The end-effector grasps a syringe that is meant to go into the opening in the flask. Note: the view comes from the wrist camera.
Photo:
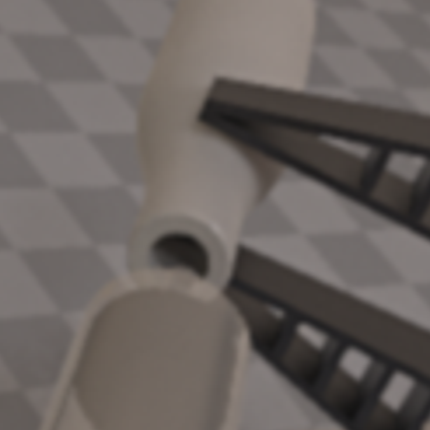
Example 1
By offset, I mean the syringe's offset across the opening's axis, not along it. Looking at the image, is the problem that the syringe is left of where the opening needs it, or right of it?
It's right of it.
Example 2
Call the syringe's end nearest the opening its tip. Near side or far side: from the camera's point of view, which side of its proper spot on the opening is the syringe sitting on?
Far side
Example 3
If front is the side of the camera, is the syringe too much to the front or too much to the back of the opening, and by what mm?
Too much to the back, 0.8 mm.
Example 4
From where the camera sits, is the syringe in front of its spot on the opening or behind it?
behind
